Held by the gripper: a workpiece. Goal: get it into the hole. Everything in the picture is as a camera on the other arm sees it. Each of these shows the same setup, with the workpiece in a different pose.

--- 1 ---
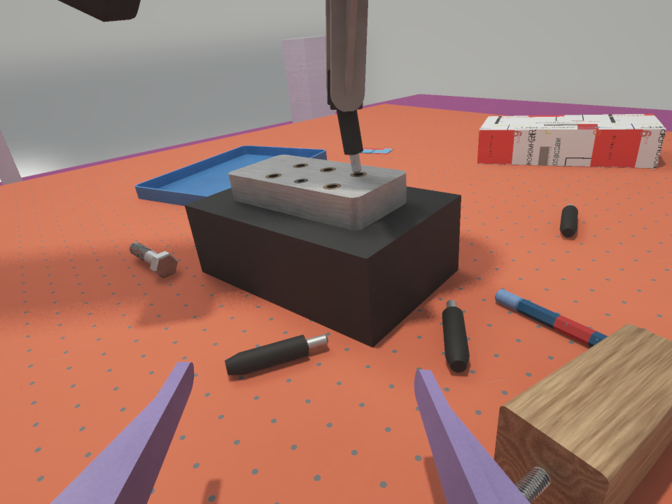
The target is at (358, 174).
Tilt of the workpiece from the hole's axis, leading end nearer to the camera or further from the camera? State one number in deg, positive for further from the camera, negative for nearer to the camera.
-2

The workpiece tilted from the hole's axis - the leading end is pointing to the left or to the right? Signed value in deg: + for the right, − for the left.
6
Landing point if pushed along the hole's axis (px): (357, 175)

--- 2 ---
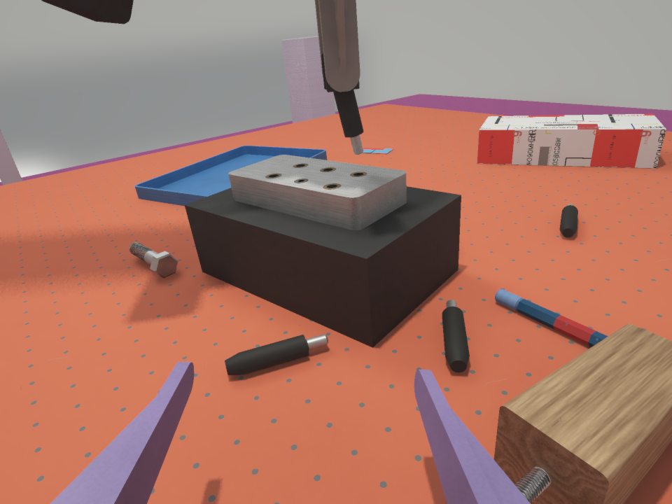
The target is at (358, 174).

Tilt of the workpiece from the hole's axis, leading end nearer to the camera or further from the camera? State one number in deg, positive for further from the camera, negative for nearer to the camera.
1

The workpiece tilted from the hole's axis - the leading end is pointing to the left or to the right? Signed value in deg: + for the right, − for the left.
10
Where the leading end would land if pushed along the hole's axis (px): (360, 172)

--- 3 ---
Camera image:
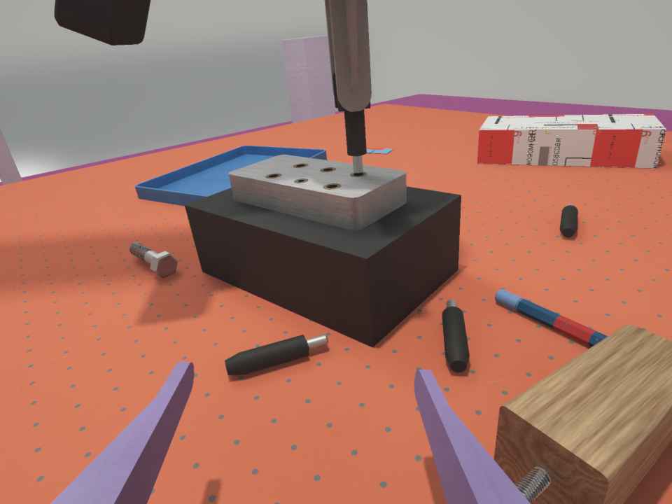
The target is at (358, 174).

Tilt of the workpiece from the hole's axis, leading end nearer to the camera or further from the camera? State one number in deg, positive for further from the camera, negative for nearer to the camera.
0

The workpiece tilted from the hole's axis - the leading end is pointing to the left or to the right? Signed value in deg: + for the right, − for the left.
0
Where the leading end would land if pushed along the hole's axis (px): (358, 174)

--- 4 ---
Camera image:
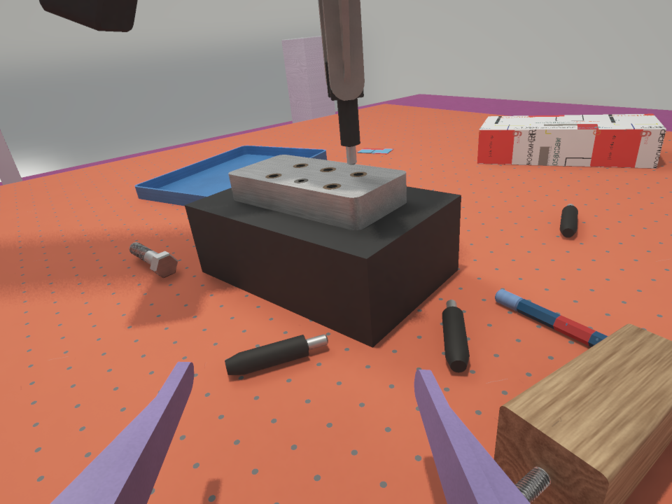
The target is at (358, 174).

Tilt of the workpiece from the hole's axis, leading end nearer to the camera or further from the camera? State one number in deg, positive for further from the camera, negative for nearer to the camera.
0

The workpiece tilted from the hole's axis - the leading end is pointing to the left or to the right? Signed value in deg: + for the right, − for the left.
0
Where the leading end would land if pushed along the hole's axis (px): (353, 175)

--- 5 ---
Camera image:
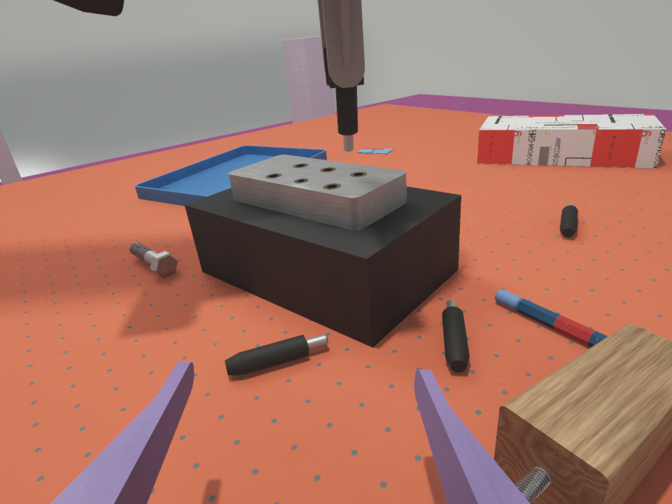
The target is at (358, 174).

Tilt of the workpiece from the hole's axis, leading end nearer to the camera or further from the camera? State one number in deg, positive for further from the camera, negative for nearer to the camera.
12

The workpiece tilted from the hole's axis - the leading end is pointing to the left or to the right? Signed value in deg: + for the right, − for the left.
-2
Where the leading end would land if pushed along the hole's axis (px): (350, 175)

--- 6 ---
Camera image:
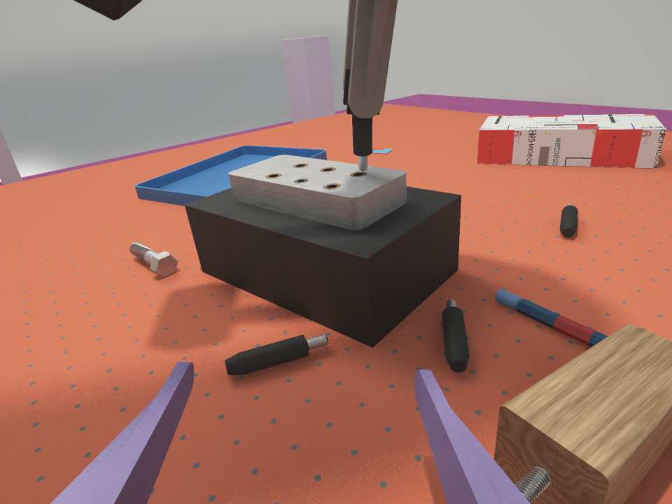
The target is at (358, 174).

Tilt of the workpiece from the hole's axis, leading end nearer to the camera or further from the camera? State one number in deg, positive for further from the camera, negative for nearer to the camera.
14

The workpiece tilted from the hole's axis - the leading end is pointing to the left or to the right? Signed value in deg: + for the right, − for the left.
-2
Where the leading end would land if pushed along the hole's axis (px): (363, 172)

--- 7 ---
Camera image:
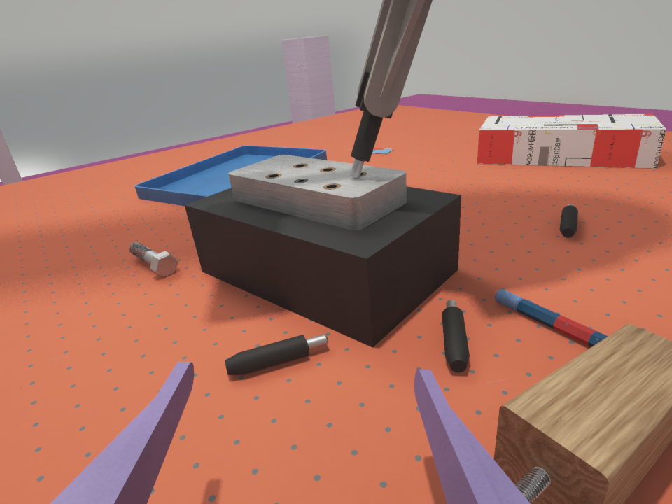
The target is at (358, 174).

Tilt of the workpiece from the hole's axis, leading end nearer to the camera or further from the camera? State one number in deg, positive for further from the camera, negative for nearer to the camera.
-2

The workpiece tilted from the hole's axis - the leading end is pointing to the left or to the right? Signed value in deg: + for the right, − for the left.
-21
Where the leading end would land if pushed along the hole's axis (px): (354, 178)
